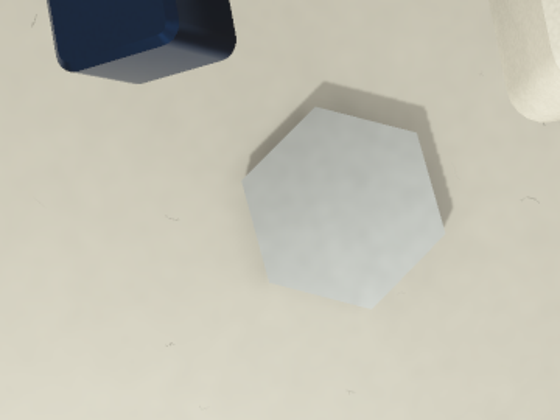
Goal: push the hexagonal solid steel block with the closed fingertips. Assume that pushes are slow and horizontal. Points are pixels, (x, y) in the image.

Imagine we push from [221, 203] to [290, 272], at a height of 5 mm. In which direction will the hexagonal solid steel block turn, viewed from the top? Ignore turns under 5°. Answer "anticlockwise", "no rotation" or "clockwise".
anticlockwise
